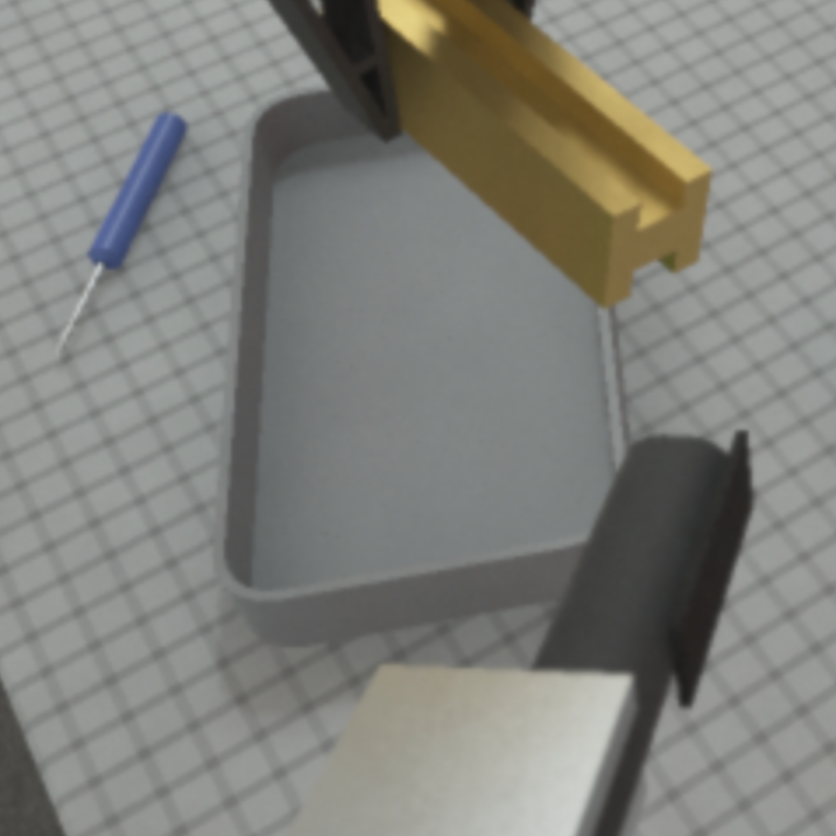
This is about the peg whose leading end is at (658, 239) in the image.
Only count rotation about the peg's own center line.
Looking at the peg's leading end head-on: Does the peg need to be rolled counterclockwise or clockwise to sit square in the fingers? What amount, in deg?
counterclockwise, 9°

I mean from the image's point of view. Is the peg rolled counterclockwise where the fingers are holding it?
no
